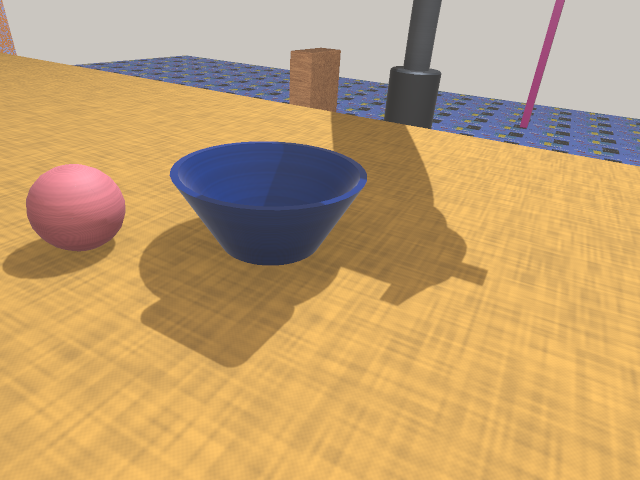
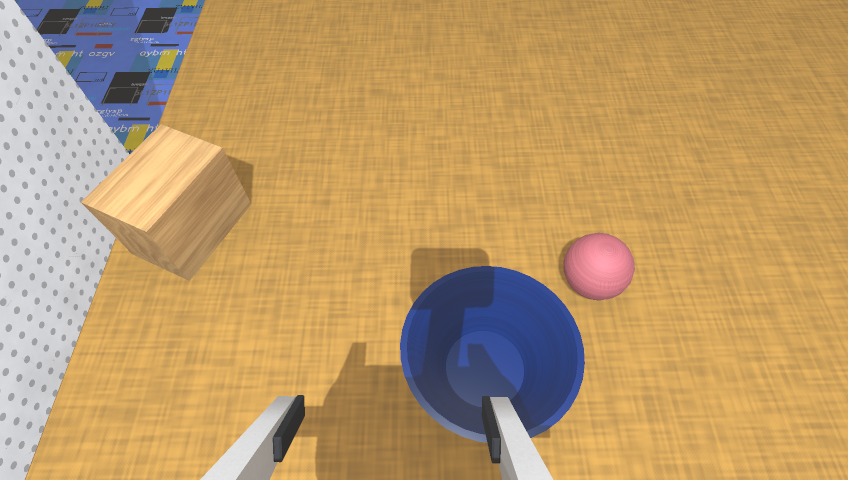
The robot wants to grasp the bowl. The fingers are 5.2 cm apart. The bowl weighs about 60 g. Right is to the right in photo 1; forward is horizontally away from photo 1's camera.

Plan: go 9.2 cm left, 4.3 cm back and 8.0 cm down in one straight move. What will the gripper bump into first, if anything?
Nothing
